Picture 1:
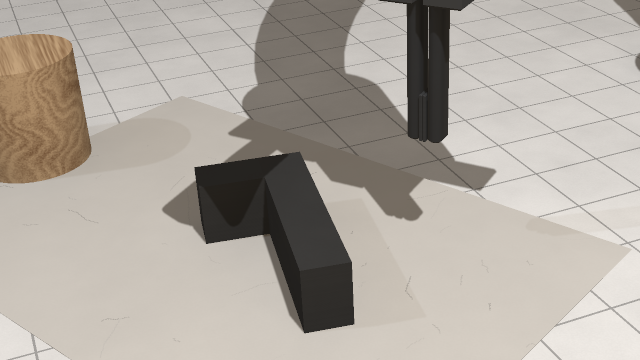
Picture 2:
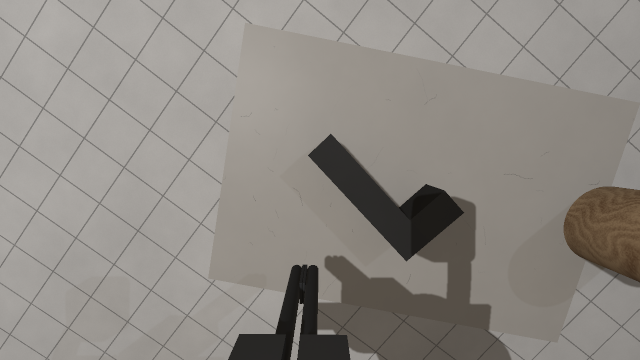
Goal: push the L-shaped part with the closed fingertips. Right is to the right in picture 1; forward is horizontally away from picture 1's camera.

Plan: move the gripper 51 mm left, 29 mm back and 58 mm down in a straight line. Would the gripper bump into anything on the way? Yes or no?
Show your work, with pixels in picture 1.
Path of the gripper's tip: (427, 136) to (320, 285)
Height above the table: 56 mm to -2 mm
After 61 mm, a finger hits the L-shaped part at (327, 211).
Answer: Yes
